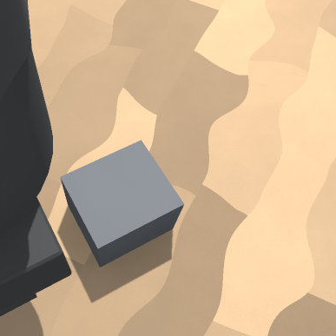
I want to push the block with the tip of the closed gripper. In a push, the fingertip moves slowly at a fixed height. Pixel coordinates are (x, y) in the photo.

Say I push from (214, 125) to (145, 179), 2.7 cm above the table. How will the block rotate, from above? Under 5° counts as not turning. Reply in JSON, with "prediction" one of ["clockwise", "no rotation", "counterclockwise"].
{"prediction": "no rotation"}
